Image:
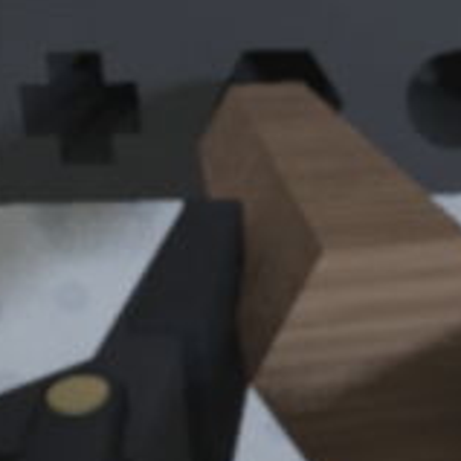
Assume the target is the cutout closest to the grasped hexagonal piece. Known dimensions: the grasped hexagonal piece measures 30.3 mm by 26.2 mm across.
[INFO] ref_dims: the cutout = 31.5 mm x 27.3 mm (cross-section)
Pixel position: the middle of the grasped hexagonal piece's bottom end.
[268, 144]

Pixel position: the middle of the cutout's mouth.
[279, 104]

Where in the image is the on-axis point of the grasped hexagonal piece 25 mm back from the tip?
[282, 167]

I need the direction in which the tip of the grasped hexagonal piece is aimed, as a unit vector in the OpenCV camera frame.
[-0.21, -0.23, 0.95]

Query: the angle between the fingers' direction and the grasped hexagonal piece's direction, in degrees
15

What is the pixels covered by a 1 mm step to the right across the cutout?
4.2

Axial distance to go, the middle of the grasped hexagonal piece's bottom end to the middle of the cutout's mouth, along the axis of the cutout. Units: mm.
25.8 mm

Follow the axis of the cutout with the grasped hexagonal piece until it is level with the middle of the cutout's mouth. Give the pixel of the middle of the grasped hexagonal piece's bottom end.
[279, 108]

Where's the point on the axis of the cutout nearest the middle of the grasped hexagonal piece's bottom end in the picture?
[269, 140]

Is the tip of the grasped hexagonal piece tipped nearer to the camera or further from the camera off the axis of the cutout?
Further

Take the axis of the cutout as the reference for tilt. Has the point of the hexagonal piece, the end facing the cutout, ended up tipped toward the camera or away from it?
Away from it

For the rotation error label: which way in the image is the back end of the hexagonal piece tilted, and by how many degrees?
Right, 9°
